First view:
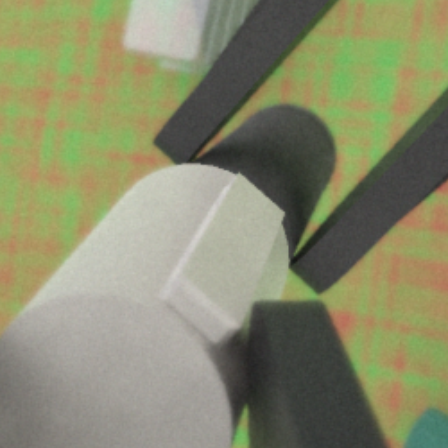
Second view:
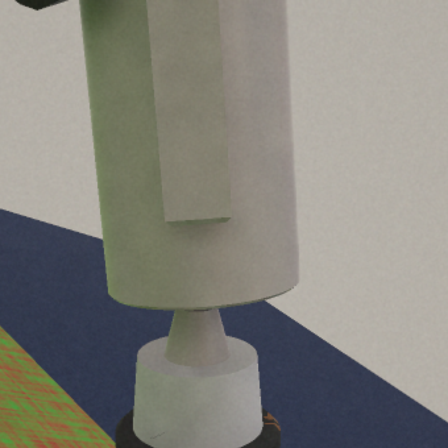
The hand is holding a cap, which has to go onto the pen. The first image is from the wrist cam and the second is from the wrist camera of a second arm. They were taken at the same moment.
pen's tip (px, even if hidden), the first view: (194, 266)
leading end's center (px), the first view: (196, 253)
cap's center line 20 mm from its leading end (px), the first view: (155, 325)
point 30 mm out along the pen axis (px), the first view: (128, 347)
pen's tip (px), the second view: (196, 305)
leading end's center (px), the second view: (204, 285)
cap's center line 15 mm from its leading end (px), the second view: (192, 124)
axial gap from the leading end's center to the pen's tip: 2.5 mm
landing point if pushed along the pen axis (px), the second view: (204, 310)
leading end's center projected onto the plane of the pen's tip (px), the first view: (200, 248)

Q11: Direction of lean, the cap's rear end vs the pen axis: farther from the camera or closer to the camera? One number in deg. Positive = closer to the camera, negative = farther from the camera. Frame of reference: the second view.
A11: -4

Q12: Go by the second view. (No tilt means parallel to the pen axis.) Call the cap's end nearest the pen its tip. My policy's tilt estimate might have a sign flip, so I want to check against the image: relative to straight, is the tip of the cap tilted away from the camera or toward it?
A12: The tip is tilted toward the camera.

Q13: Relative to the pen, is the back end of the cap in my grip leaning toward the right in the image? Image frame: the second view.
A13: No

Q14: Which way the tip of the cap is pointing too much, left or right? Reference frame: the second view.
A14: It points too much to the right.

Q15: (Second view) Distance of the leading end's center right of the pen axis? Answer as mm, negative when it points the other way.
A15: 0.7

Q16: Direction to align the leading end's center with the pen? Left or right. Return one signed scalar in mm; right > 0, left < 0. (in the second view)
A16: -0.7

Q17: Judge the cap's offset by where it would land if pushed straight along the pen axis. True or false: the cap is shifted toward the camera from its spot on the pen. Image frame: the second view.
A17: True

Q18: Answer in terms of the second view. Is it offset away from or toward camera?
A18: Toward
